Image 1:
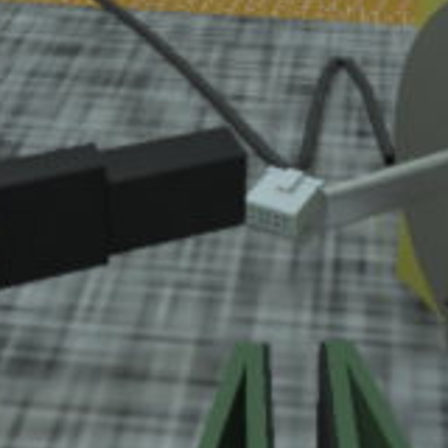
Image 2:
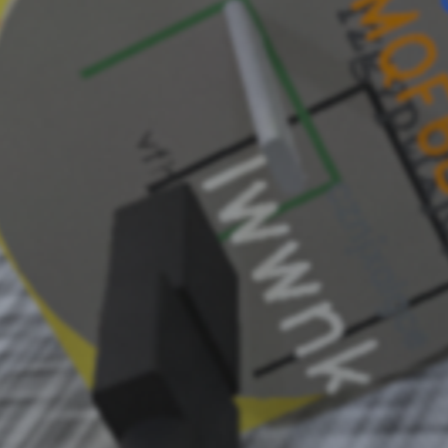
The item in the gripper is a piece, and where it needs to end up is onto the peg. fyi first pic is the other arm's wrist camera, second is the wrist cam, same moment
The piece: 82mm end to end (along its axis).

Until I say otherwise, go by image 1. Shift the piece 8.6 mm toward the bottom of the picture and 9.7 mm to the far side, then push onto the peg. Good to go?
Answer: Not yet. That move goes the wrong way. Swing the piece's rear end 4° toward the bottom of the picture and 4° to the near side, pivoting on its leading end. Shift the piece 8.6 mm toward the bottom of the picture and 9.7 mm to the near side. Then slide it straight on.
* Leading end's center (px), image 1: [236, 174]
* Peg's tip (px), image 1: [321, 210]
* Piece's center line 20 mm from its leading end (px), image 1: [108, 202]
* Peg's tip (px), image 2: [284, 166]
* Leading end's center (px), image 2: [176, 244]
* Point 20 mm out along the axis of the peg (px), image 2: [309, 254]
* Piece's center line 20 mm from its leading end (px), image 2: [172, 349]
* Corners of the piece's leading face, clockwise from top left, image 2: [111, 208], [188, 177], [241, 278], [165, 307]
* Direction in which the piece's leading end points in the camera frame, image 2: [0.04, -0.46, 0.89]
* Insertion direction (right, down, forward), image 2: [-0.04, -0.43, 0.90]
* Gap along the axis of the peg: 7.3 mm
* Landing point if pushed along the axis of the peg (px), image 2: [172, 212]
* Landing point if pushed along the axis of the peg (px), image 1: [278, 162]
